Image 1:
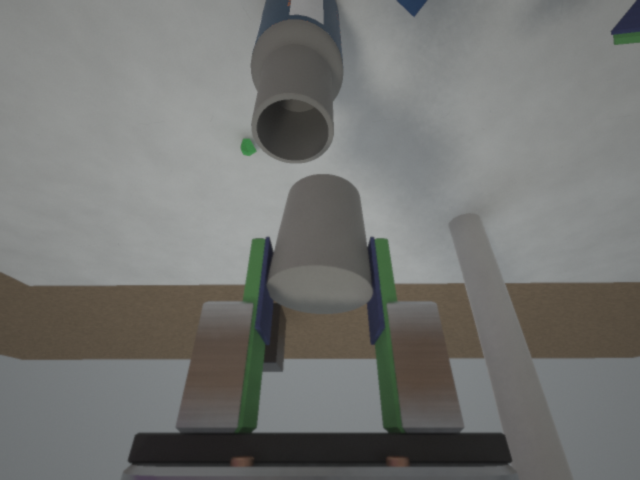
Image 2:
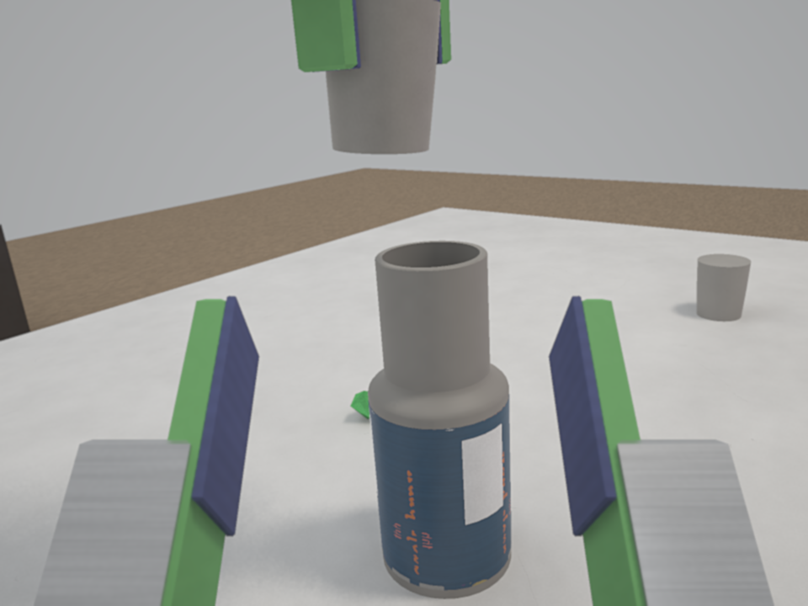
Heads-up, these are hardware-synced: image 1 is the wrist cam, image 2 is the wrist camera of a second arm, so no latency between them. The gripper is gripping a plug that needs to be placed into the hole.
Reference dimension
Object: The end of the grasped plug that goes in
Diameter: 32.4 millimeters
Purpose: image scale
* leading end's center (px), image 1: [323, 201]
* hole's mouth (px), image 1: [292, 133]
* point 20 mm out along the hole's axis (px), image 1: [290, 163]
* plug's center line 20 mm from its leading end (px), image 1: [321, 241]
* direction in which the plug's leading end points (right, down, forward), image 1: [0.05, -0.80, 0.59]
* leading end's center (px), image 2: [380, 148]
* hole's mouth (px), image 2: [430, 253]
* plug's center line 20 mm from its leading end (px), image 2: [380, 79]
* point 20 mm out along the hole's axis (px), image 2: [427, 194]
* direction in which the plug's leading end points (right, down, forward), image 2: [-0.01, 0.94, 0.33]
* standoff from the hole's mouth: 36 mm
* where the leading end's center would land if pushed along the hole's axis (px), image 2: [389, 261]
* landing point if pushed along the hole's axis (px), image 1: [323, 143]
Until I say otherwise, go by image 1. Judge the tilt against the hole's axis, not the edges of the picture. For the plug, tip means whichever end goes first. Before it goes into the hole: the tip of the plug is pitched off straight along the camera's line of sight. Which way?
Away from the lens
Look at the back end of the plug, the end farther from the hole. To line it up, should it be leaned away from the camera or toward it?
Away
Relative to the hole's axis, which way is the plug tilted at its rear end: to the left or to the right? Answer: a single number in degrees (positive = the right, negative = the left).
-3
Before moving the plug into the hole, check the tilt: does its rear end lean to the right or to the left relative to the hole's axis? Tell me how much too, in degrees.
3° left
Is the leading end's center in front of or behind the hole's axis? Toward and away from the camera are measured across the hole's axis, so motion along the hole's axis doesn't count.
behind
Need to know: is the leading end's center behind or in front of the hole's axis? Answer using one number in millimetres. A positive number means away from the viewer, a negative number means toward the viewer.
5
